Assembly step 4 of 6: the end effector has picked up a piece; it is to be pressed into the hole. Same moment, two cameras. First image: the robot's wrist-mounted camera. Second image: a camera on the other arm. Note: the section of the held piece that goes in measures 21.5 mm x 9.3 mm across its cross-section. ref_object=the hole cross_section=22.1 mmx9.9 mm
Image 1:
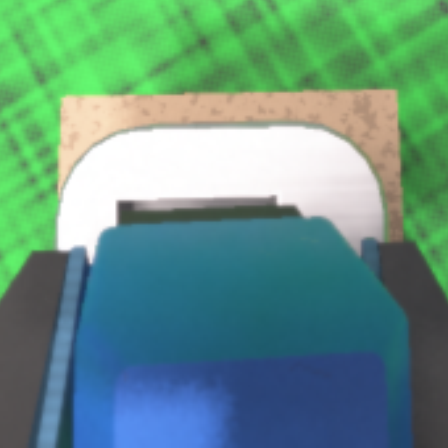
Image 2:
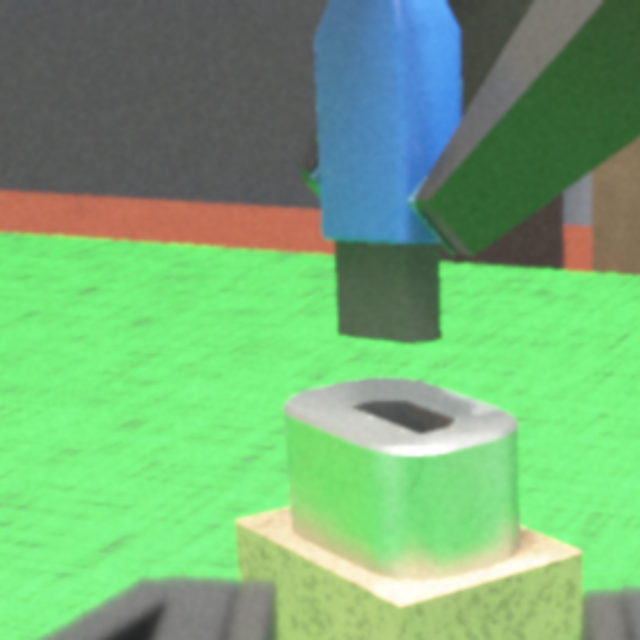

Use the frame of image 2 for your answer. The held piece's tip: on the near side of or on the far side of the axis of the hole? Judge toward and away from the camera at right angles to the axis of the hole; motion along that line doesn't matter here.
Far side
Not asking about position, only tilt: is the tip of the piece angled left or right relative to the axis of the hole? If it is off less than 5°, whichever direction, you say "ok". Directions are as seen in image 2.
ok
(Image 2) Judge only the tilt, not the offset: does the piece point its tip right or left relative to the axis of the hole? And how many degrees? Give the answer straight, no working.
1° left
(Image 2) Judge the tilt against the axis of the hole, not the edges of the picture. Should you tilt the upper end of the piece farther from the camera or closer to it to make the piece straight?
closer
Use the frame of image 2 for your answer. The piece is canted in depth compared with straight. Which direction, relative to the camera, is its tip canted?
Toward the camera
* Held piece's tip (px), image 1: (209, 246)
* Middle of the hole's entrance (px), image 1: (197, 236)
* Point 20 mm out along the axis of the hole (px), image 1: (183, 257)
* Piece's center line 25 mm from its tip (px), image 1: (223, 306)
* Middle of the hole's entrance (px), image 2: (406, 415)
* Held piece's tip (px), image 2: (394, 338)
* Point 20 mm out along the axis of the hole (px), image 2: (402, 300)
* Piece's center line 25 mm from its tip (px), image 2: (390, 187)
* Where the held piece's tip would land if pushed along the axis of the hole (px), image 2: (397, 412)
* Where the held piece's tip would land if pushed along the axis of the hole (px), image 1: (215, 233)
